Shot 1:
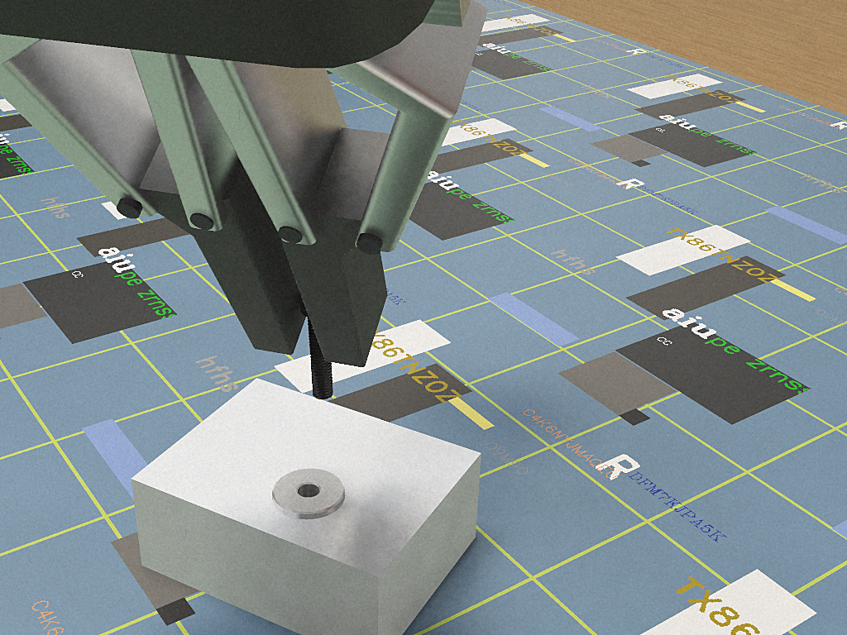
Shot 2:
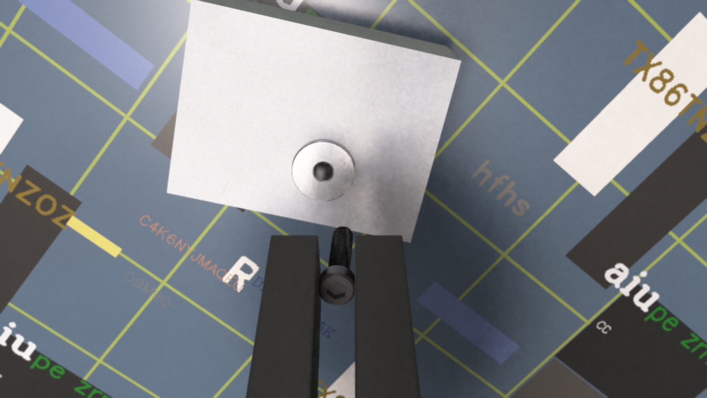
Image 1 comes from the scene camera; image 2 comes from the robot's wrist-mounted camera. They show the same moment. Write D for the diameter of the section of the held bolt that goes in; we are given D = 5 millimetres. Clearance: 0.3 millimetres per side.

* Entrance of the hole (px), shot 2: (323, 171)
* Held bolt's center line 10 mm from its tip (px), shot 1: (320, 358)

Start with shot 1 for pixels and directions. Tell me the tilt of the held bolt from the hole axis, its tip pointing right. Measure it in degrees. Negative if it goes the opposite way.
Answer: +2.1

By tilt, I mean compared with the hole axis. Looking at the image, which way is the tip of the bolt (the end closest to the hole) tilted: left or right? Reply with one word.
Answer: right
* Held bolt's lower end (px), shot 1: (323, 394)
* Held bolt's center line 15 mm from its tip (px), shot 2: (339, 263)
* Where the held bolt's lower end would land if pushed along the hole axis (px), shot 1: (324, 505)
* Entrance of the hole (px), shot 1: (308, 489)
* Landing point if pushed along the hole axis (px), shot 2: (344, 187)
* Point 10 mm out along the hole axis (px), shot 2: (321, 183)
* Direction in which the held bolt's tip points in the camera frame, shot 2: [0.03, -0.37, 0.93]
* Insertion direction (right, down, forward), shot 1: [-0.03, 0.87, 0.49]
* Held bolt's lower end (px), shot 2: (342, 234)

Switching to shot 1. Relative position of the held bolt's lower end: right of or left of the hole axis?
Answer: Right

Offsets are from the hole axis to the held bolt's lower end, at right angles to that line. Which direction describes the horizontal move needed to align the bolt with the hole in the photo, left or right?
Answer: Left
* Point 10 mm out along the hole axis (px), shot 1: (307, 458)

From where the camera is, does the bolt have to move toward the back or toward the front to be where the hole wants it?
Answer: back

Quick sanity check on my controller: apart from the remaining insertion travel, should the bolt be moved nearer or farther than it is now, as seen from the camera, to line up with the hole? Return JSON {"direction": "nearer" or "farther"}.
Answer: {"direction": "farther"}
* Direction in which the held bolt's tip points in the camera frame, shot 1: [0.01, 0.87, 0.50]
